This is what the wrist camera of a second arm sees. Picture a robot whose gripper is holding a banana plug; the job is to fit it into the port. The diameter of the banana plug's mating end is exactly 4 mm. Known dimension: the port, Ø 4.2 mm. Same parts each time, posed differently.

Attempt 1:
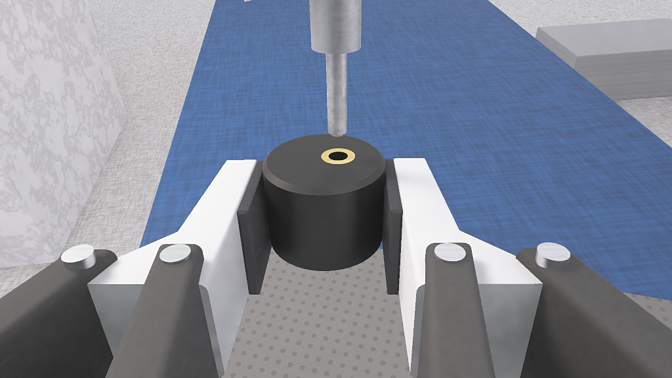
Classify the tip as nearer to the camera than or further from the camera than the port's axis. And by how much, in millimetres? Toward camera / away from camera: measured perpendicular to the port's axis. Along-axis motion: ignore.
0.0 mm
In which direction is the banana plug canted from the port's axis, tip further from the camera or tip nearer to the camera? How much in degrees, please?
0°

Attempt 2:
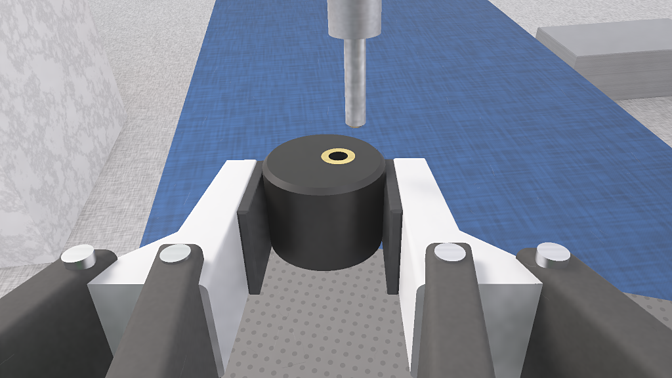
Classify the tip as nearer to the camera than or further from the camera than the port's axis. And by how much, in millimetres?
3.5 mm nearer
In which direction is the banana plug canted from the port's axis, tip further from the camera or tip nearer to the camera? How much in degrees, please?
1° further

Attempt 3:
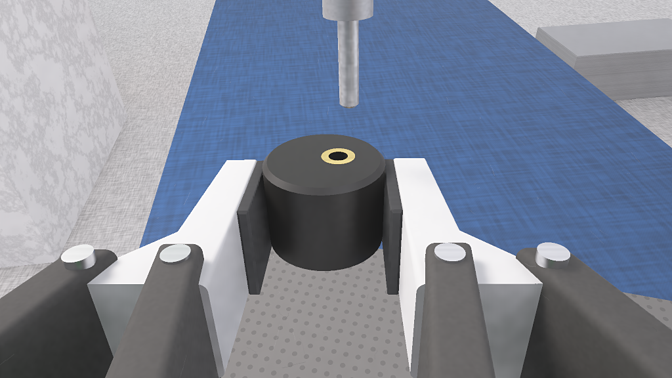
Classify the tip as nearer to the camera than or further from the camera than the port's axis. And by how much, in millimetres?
1.9 mm further
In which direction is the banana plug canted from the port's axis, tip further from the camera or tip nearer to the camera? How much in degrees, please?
1° further

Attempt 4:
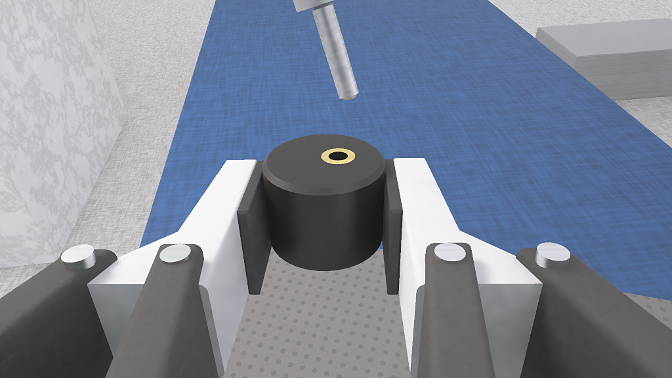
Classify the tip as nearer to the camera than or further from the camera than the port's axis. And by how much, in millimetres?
1.9 mm nearer
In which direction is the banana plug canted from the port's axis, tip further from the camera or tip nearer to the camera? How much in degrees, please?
8° nearer

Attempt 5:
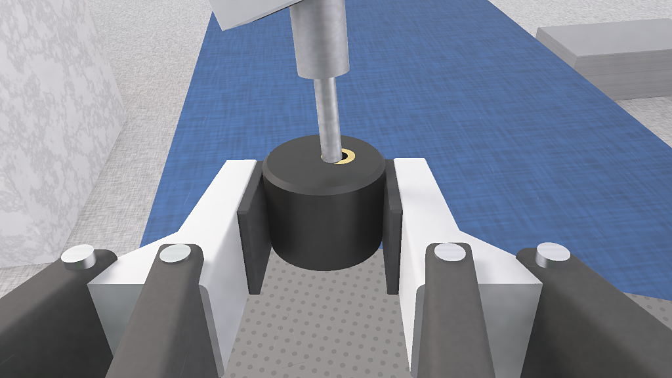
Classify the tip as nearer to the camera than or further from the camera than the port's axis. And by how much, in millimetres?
7.3 mm nearer
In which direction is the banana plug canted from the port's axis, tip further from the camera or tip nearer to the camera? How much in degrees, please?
2° nearer

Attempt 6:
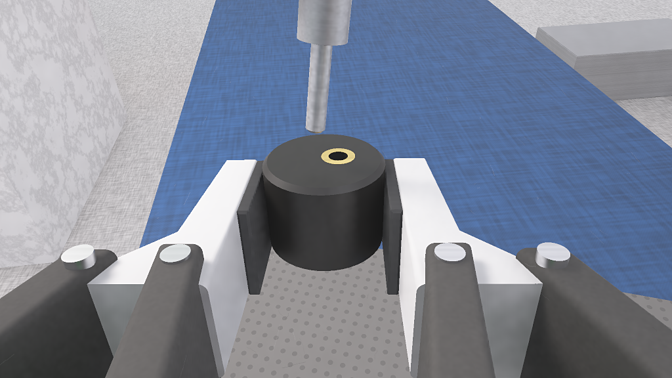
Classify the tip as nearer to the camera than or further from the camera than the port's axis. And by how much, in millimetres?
2.6 mm nearer
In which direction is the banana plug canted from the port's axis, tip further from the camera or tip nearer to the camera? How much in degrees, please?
3° nearer

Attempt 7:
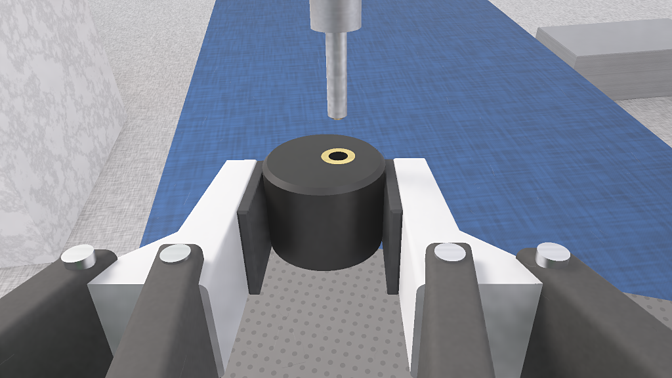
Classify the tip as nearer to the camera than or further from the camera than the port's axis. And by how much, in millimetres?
0.0 mm
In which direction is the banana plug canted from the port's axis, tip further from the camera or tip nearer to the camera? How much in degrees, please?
0°

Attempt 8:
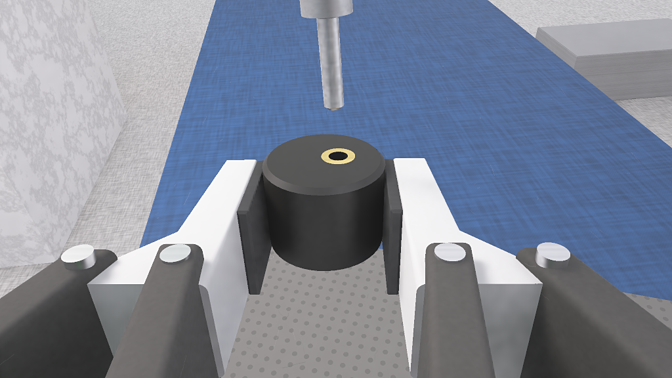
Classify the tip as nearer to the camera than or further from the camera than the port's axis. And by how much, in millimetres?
1.4 mm nearer
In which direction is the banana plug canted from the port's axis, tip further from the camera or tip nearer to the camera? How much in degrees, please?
2° nearer
